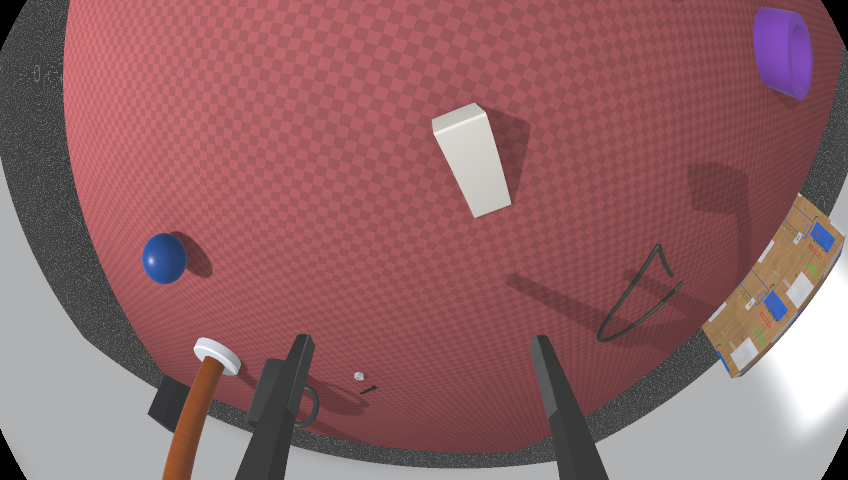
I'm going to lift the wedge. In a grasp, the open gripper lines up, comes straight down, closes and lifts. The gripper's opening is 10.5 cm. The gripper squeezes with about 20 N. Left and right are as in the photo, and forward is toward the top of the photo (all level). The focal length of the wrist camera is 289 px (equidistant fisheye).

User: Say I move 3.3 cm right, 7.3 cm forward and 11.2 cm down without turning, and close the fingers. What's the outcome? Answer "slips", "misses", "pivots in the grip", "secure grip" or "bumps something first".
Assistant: secure grip
